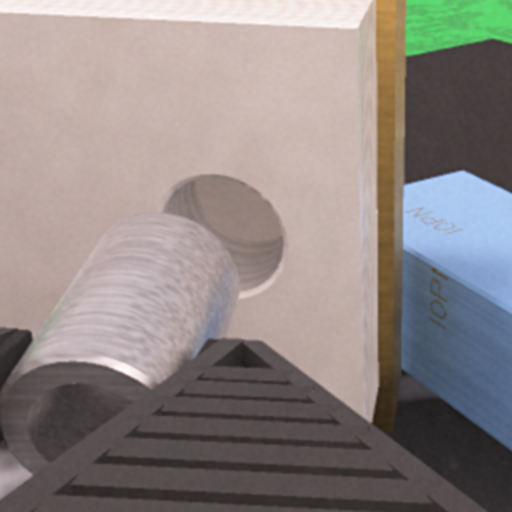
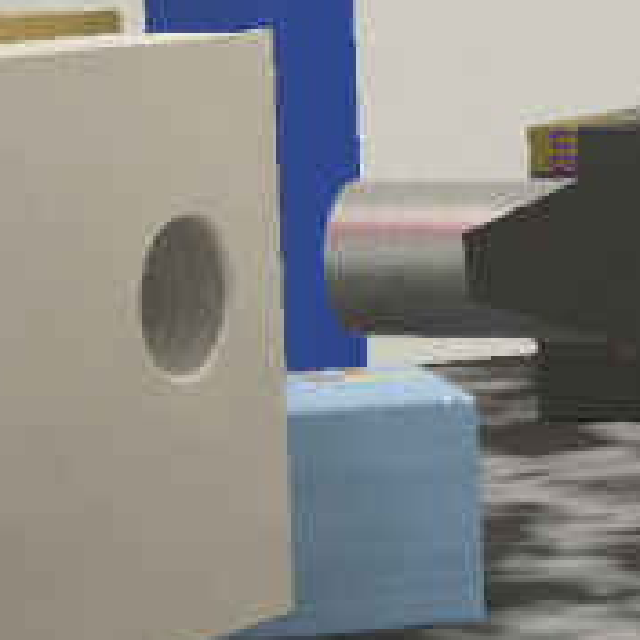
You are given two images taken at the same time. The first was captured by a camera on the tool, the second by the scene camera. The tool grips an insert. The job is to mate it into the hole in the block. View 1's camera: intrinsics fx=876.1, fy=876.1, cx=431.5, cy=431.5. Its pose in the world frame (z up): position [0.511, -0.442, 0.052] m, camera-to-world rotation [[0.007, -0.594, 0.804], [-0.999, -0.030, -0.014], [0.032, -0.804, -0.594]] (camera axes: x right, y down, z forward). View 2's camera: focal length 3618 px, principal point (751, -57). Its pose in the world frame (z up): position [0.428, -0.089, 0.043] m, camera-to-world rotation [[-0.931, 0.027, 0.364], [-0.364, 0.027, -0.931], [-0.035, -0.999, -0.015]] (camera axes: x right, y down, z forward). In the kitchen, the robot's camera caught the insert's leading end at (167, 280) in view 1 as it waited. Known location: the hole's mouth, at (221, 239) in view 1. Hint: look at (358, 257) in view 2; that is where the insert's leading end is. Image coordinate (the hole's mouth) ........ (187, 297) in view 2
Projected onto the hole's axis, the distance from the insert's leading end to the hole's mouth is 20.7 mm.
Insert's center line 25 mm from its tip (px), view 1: (103, 412)
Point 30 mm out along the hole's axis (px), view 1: (150, 358)
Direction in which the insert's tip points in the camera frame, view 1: [-0.02, -0.60, 0.80]
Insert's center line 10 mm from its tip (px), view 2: (449, 258)
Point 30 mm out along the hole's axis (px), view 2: (443, 301)
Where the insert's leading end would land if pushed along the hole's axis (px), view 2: (184, 255)
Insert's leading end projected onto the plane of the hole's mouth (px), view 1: (214, 207)
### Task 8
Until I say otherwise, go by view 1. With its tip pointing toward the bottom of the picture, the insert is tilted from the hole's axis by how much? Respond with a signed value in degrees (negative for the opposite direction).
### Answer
-0.5
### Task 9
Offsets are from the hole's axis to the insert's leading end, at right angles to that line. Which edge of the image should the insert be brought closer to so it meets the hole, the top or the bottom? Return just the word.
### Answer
bottom
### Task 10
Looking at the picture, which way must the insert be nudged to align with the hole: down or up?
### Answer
Down
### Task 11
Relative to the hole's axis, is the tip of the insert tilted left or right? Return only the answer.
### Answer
Left
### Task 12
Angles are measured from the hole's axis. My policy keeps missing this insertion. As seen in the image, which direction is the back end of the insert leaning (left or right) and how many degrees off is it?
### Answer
Right, 4.2 degrees
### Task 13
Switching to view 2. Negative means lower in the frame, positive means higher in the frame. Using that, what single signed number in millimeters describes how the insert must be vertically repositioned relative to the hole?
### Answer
-4.3 mm
